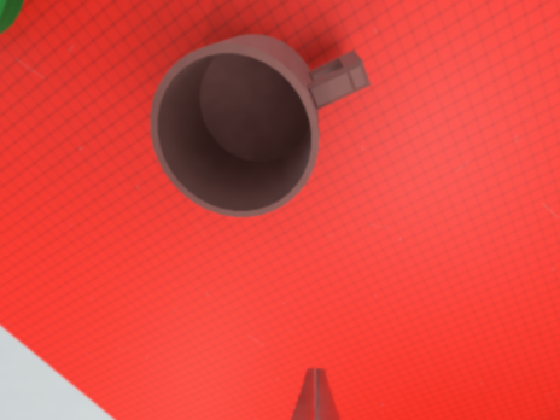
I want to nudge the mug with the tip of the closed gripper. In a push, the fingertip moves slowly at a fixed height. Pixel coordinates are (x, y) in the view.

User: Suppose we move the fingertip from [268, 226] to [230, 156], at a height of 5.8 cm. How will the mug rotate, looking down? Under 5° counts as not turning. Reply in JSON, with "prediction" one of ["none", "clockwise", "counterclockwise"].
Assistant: {"prediction": "clockwise"}
